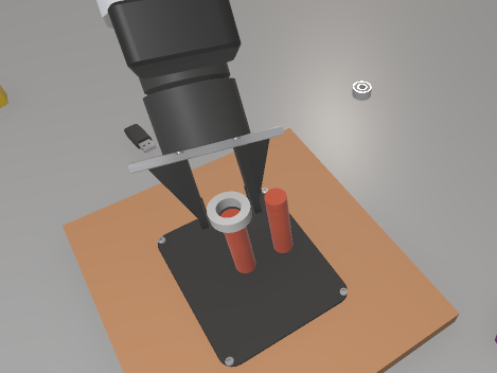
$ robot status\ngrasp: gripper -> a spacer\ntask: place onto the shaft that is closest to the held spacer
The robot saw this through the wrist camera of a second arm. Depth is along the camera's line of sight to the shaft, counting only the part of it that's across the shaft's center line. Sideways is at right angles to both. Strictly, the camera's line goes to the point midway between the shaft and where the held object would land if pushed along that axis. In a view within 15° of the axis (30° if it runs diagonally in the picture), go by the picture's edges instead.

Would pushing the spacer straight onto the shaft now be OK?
Yes. It's lined up and straight, so push it straight on.
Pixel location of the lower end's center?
[231, 215]
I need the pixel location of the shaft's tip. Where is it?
[231, 217]
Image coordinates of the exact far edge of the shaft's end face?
[228, 209]
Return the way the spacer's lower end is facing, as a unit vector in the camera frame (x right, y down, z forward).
[-0.03, 0.56, 0.83]
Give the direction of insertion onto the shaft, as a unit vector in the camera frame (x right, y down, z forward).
[-0.02, 0.56, 0.83]
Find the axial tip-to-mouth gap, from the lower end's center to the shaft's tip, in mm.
2.2
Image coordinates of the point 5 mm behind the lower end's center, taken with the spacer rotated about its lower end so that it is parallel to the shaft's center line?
[229, 211]
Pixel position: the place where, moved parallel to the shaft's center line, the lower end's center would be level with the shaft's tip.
[231, 217]
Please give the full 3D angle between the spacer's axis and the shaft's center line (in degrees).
0
